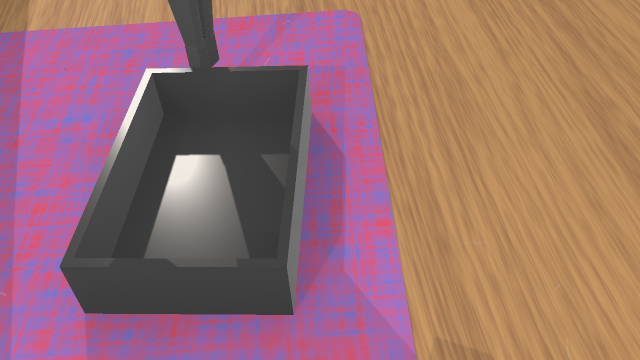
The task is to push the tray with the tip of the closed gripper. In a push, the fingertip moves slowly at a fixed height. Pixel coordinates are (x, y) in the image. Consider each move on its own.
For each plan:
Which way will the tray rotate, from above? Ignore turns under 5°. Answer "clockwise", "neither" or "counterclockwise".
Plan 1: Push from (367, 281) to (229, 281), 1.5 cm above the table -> clockwise
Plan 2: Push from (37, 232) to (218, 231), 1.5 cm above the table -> counterclockwise
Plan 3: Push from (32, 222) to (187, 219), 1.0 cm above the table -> counterclockwise
